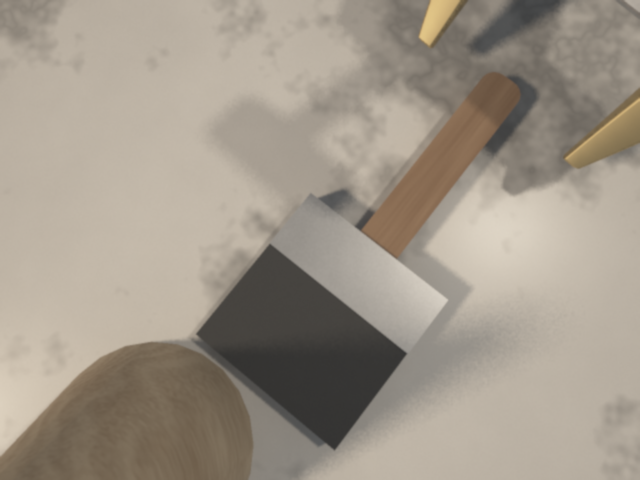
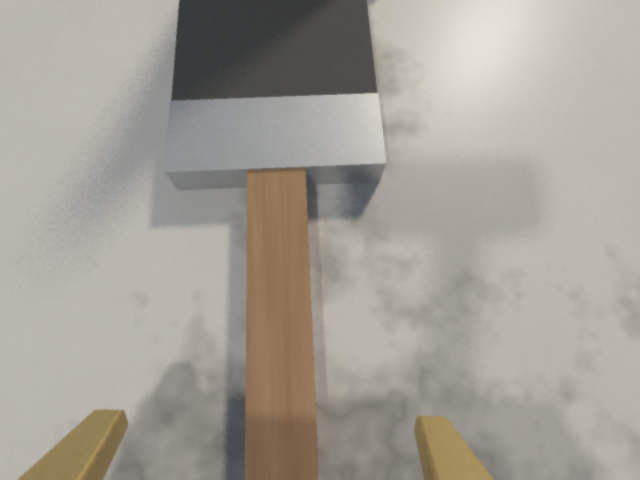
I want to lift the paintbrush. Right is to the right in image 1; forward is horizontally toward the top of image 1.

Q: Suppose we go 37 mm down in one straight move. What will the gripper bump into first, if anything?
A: The table
